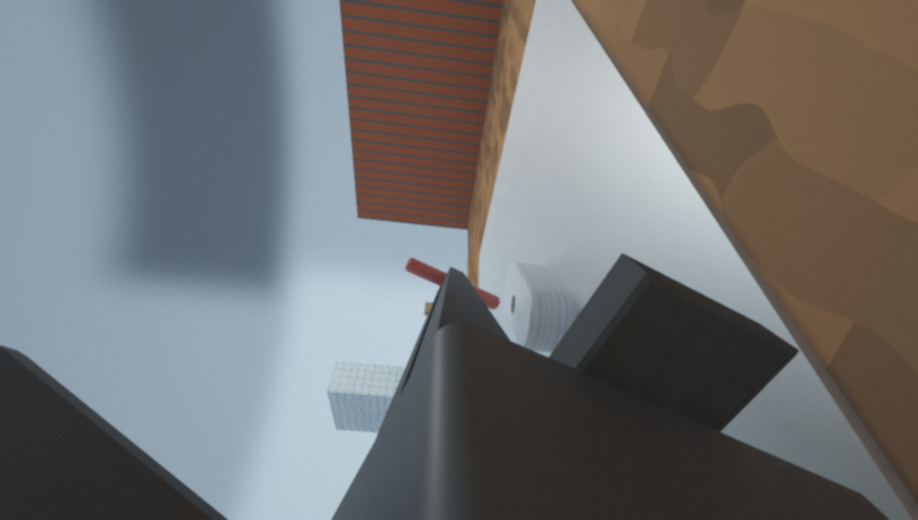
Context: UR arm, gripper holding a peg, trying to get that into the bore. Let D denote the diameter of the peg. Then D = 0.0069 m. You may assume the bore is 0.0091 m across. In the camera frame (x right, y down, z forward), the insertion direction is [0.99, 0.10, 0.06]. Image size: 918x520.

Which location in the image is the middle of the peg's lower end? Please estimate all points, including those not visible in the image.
(497, 304)
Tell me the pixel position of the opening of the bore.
(513, 304)
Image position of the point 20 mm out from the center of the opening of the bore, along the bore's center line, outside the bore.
(471, 300)
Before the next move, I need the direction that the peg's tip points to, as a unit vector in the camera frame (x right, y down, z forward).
[0.89, 0.42, 0.17]
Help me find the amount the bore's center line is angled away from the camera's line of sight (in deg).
78
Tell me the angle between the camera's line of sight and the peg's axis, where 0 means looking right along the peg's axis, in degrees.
72
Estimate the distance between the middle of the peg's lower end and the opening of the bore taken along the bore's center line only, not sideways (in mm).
7.3
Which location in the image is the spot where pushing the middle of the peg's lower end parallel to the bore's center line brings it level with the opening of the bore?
(513, 305)
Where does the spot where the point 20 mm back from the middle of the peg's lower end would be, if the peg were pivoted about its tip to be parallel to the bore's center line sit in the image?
(455, 300)
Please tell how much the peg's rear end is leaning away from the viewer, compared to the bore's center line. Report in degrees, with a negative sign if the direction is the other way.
-9
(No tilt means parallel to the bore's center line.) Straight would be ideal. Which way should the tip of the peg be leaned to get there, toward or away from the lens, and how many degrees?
Toward the lens, 9°
